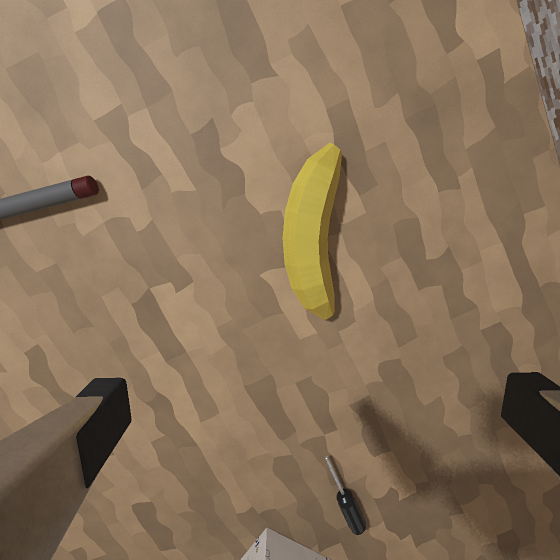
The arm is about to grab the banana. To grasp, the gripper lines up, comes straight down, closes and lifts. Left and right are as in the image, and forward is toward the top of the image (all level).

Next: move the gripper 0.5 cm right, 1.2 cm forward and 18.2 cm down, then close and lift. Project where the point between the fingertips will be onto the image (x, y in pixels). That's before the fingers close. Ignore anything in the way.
(298, 250)

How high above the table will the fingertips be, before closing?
0.6 cm

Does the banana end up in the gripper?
Yes

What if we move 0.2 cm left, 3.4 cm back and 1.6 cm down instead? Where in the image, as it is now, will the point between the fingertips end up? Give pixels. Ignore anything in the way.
(303, 455)

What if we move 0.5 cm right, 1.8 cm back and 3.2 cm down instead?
(319, 390)

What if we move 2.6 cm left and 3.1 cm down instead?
(237, 350)

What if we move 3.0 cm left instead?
(212, 398)

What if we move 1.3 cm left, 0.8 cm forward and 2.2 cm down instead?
(270, 340)

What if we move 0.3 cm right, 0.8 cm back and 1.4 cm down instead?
(320, 393)

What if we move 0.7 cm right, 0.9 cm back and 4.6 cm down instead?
(320, 351)
